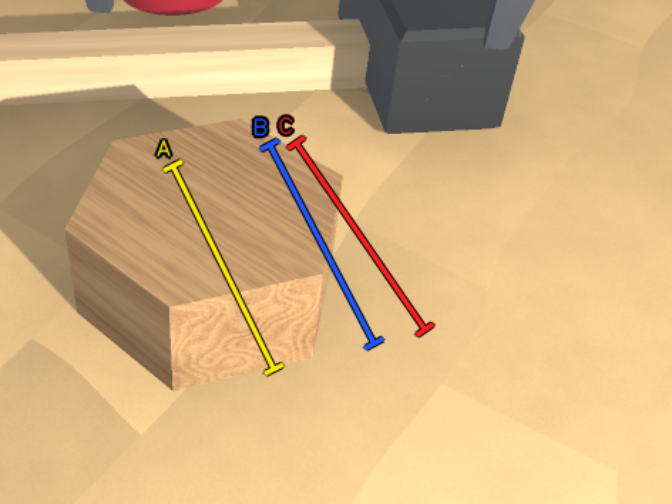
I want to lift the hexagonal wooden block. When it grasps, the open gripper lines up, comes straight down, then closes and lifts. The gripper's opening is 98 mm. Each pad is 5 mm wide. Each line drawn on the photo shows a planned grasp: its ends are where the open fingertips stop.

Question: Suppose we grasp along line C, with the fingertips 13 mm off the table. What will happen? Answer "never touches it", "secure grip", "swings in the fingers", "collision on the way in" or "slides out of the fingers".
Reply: never touches it
